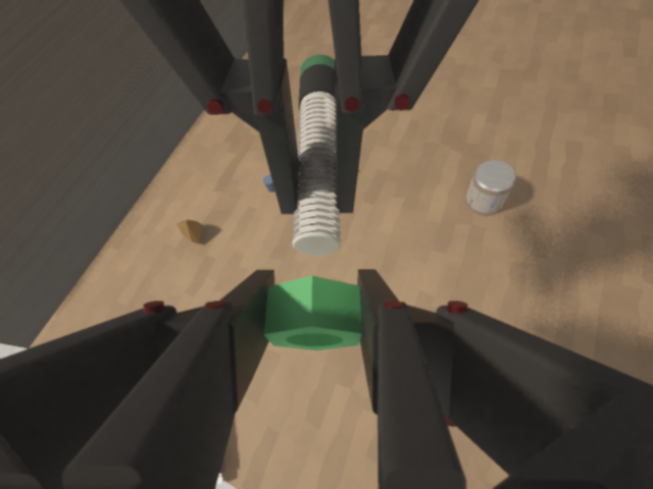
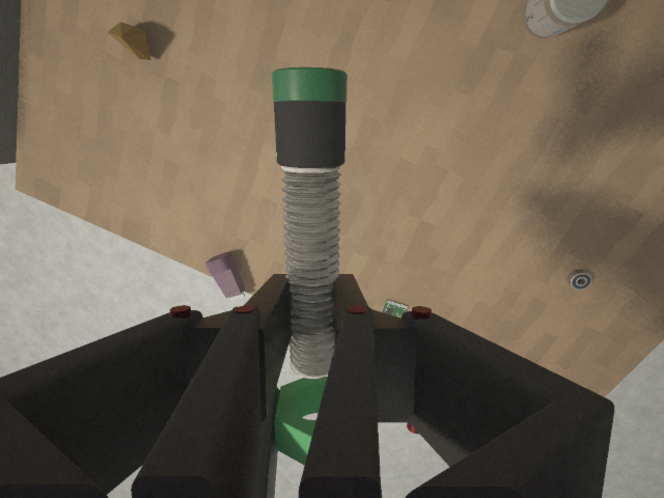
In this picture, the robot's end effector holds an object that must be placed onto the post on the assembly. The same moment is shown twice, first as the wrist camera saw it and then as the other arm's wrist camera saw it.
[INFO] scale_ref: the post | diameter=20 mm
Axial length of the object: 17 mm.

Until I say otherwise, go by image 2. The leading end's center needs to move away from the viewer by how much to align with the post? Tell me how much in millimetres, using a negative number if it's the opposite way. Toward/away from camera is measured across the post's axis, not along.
0.0

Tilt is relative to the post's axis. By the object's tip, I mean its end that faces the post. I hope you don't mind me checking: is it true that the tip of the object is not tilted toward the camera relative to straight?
Yes

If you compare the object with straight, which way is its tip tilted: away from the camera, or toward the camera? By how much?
Away from the camera, 2 degrees
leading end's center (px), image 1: (315, 294)
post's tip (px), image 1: (316, 246)
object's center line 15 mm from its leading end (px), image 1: (314, 334)
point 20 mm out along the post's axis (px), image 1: (315, 293)
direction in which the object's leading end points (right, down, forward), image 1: [0.00, -0.88, 0.48]
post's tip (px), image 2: (314, 362)
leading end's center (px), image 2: (314, 401)
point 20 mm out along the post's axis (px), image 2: (314, 400)
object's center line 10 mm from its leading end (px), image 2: (315, 419)
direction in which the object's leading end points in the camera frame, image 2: [0.00, -0.94, -0.33]
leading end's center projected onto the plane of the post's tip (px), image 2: (314, 362)
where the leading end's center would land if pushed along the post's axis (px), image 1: (316, 246)

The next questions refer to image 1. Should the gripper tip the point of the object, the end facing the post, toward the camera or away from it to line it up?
Toward the camera

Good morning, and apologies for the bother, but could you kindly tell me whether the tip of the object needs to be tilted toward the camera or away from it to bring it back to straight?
Toward
